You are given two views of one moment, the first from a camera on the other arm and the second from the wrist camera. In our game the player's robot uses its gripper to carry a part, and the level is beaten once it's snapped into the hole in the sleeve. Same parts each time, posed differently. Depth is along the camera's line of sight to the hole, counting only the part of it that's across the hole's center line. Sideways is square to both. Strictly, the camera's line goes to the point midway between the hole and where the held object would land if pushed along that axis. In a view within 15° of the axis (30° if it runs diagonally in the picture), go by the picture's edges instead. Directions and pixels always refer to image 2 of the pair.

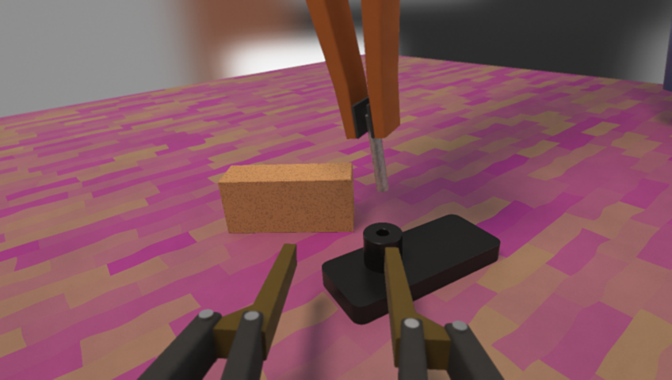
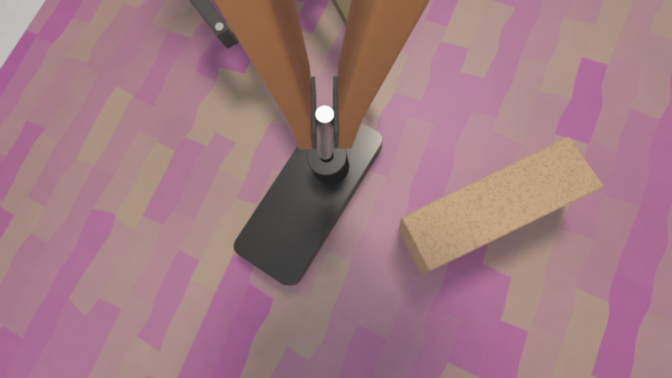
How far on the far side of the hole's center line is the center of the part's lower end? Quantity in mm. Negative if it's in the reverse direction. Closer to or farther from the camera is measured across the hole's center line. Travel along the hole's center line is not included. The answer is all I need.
-7
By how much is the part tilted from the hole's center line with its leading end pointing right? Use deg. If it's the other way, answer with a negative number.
-7.4
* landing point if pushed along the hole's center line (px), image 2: (331, 167)

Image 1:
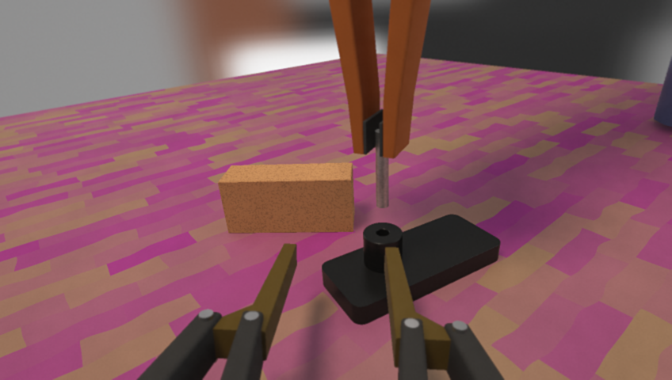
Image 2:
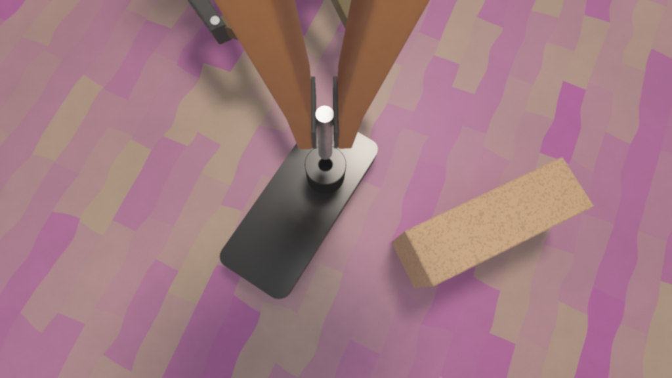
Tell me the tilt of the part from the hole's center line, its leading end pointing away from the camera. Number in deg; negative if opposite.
0.0
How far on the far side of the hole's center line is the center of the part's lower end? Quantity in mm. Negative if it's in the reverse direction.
0
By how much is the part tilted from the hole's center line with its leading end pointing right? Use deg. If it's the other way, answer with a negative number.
0.0
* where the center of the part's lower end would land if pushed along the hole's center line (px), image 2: (325, 164)
